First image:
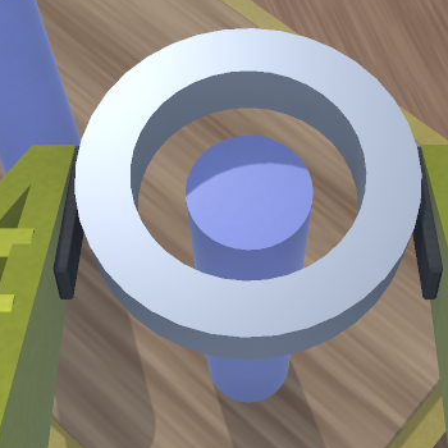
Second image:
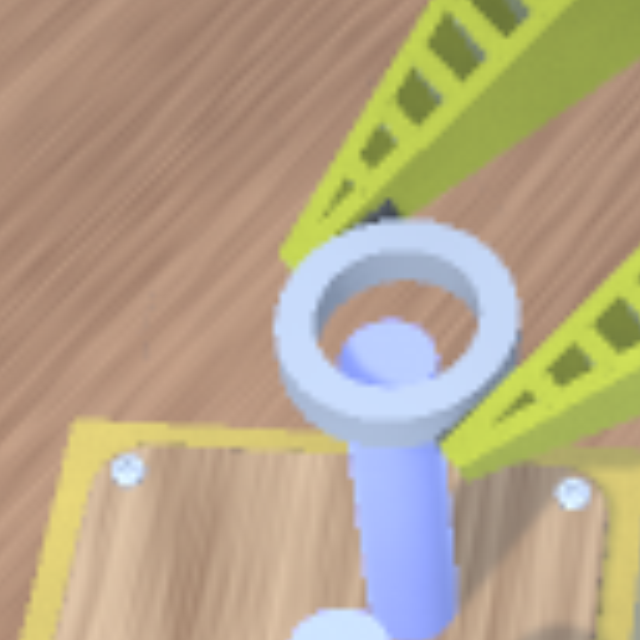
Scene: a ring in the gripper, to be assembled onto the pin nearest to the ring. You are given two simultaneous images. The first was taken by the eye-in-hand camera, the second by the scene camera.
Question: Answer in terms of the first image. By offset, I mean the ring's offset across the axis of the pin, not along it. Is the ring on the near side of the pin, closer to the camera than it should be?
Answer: Yes
